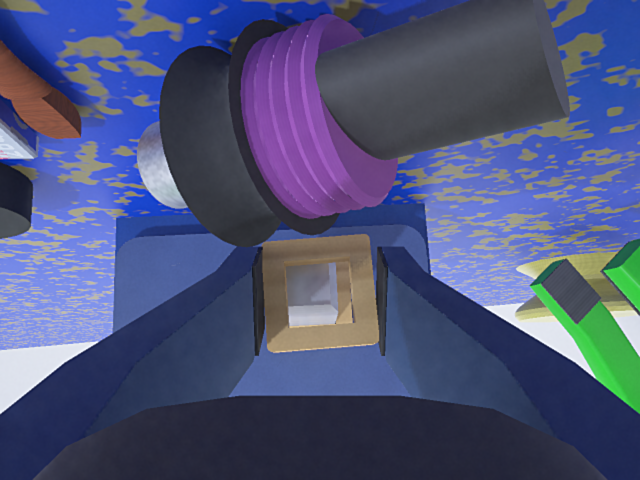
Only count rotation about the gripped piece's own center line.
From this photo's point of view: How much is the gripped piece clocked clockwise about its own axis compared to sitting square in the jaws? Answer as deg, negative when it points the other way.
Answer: -5
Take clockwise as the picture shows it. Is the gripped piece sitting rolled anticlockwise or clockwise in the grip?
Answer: Anticlockwise
